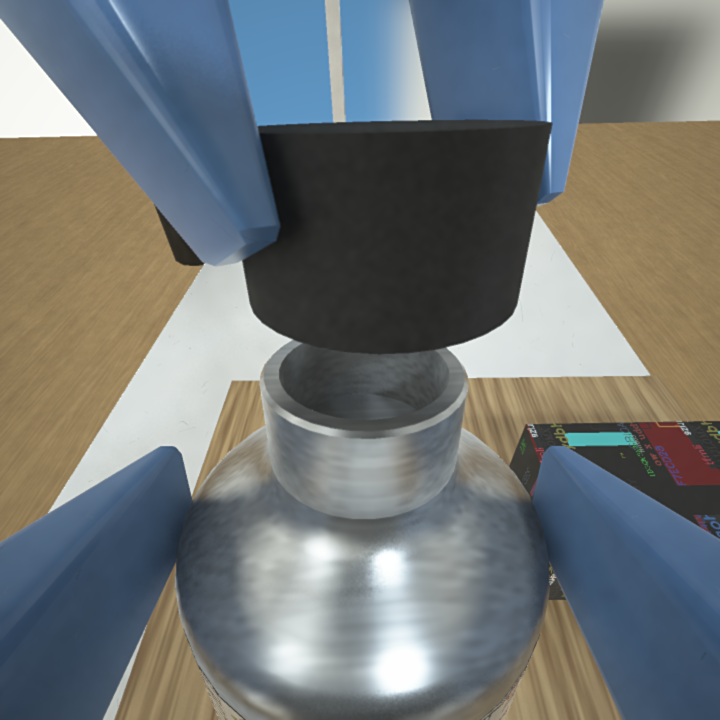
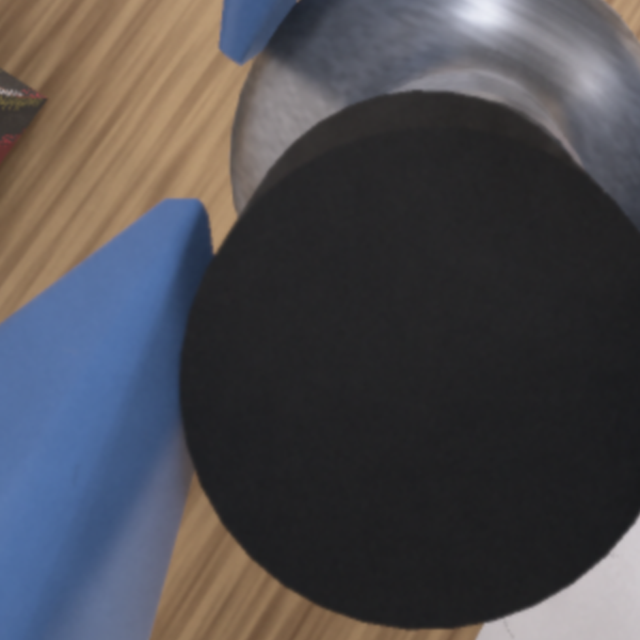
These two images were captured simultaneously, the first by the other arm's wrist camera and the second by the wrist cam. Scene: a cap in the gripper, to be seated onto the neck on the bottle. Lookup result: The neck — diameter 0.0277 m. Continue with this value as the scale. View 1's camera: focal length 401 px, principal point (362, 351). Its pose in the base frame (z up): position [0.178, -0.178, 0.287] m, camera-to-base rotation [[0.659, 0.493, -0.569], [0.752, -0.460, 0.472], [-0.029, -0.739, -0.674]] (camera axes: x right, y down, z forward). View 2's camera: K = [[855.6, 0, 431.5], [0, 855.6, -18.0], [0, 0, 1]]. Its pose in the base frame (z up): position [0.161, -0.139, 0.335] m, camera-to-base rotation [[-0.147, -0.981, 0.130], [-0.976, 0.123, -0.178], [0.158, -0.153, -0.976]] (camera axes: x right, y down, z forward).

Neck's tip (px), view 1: (364, 366)
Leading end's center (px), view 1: (381, 288)
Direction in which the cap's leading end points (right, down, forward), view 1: [0.02, 0.86, 0.52]
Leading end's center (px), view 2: (424, 279)
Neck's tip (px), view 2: (459, 230)
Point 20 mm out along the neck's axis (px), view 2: (468, 312)
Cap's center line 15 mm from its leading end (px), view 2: (432, 355)
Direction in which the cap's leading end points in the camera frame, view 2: [-0.04, -0.01, 1.00]
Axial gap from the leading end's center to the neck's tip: 10 mm
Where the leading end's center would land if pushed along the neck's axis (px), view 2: (425, 242)
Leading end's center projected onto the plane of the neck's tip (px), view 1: (379, 356)
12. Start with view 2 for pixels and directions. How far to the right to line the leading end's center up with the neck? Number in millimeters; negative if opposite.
3
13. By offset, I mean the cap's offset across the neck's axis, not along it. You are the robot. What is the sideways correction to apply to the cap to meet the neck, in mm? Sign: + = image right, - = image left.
+3 mm
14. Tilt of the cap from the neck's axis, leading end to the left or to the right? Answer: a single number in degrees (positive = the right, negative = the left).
-2
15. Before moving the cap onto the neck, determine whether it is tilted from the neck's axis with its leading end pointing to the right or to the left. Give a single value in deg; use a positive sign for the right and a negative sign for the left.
-2
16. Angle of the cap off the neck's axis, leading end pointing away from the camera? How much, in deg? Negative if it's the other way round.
1
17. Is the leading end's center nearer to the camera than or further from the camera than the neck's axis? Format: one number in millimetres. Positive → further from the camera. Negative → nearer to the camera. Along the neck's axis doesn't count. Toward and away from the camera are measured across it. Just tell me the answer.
1
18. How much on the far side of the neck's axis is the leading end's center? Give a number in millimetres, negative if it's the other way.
1
